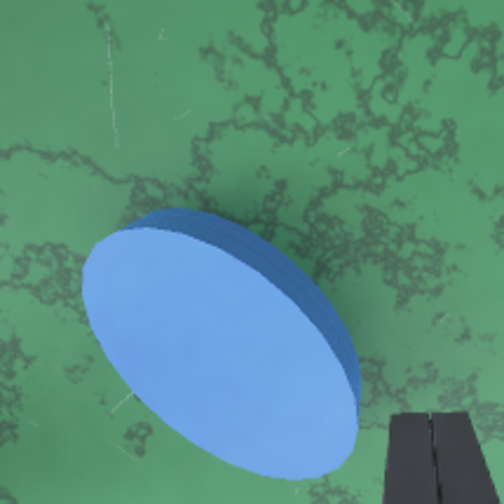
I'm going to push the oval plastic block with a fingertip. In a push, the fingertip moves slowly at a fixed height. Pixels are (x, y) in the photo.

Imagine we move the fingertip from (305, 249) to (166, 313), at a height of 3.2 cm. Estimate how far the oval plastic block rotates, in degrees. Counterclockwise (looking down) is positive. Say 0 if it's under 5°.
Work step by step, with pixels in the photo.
In the photo, it goes mostly left.
The center of mass is at (236, 343). Projected to the push's height, it's at (230, 353).
The push's line passes above the center of mass.
Pushing left, above the center of mass, turns it counterclockwise.
Answer: 40
